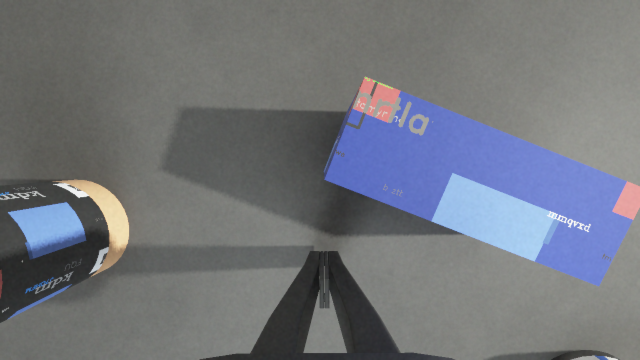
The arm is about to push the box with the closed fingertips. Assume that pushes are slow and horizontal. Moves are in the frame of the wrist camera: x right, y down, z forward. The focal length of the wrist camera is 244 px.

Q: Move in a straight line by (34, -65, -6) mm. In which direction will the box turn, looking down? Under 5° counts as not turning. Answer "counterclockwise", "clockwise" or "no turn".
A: clockwise

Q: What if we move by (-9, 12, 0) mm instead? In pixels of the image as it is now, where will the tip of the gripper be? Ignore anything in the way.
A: (310, 282)

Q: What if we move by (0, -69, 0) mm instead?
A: (324, 151)
